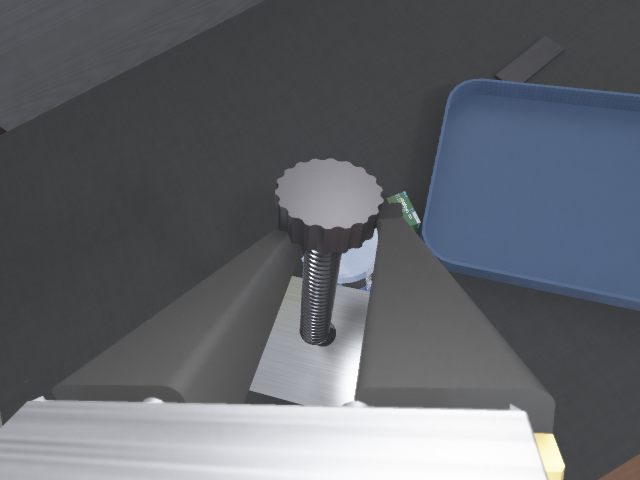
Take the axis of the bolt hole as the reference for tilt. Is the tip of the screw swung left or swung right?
It's swung left.
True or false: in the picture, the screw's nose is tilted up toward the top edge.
False
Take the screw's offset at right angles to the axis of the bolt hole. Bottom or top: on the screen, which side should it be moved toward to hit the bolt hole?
top
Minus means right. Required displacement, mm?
1 mm
